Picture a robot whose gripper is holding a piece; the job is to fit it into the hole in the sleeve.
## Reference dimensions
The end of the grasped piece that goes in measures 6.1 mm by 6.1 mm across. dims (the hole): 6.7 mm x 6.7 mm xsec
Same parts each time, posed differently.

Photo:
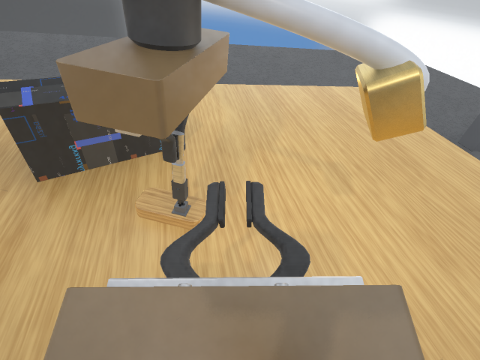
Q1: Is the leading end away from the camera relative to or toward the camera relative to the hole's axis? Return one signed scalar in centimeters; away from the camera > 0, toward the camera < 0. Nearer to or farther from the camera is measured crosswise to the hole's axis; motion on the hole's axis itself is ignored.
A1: 0.00
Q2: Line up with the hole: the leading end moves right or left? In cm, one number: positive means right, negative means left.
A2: 0.00
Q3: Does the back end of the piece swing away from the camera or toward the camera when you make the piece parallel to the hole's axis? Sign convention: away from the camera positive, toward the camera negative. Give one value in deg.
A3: 0
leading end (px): (180, 201)

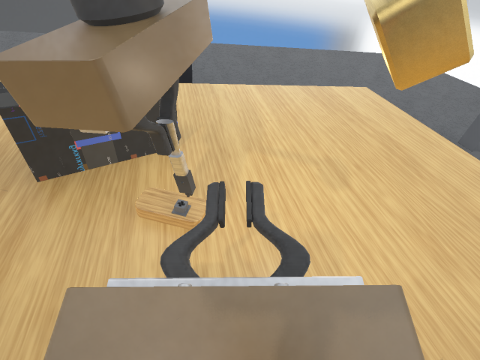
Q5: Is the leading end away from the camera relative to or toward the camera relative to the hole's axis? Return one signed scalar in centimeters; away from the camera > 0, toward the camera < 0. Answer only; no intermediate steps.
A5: -0.91
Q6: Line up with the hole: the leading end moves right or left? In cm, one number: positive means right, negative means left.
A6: -0.75
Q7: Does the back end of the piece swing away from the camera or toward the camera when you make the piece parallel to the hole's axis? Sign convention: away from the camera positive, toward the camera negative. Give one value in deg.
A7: 2
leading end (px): (189, 194)

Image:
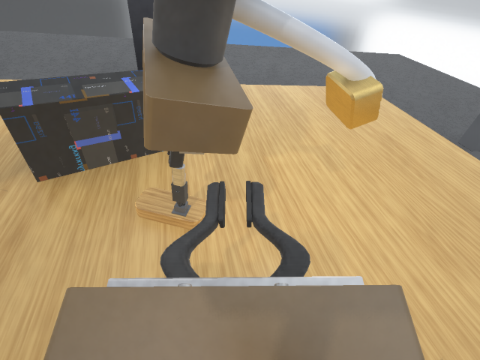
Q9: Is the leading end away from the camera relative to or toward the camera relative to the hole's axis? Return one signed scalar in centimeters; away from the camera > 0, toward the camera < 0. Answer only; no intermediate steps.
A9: -0.01
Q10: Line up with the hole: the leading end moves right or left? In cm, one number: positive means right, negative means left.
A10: 0.03
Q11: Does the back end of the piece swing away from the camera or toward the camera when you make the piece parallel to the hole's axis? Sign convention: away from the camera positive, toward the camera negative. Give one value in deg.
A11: 0
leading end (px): (180, 203)
